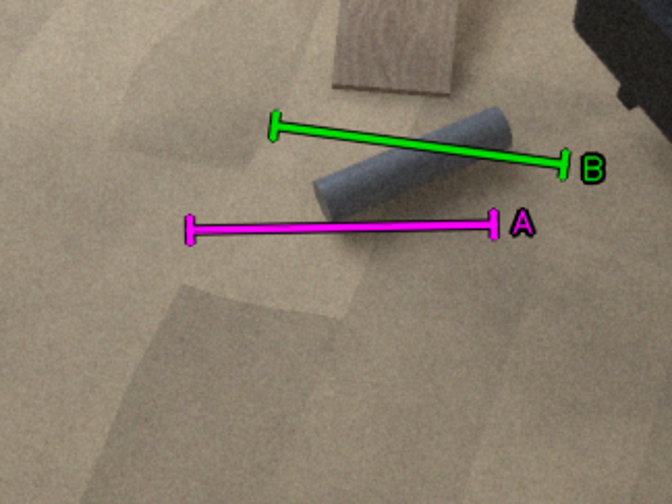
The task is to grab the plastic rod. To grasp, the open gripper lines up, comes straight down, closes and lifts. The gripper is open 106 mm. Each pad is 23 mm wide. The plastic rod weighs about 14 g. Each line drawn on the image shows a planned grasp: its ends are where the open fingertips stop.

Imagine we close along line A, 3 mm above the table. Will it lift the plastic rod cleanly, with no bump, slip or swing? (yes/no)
no
